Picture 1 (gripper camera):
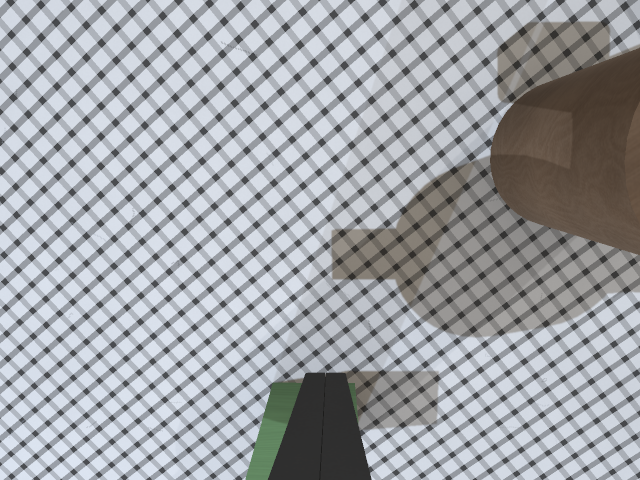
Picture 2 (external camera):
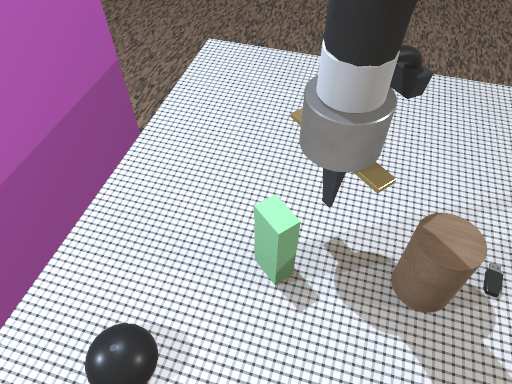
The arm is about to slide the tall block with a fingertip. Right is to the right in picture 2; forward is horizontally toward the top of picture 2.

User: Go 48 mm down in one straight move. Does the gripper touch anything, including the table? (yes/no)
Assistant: no
